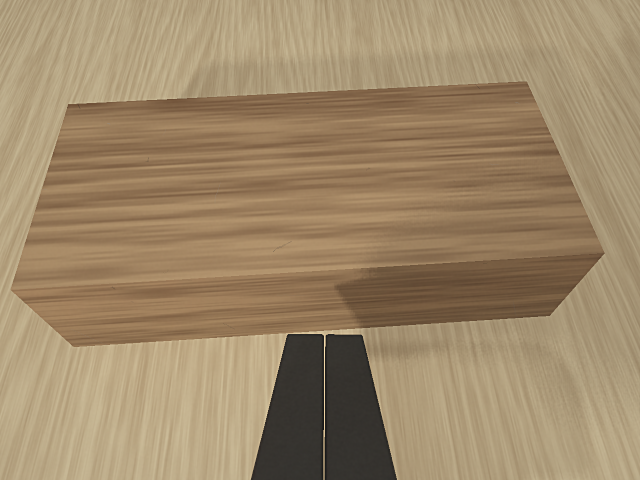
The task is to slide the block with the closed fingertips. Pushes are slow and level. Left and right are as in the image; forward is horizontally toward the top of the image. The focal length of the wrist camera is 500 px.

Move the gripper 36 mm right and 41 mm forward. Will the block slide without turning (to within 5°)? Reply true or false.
false

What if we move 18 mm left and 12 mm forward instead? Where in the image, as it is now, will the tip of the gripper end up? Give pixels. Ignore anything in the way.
(235, 330)

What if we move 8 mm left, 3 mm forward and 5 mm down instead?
(284, 382)

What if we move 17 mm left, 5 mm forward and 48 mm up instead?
(176, 217)
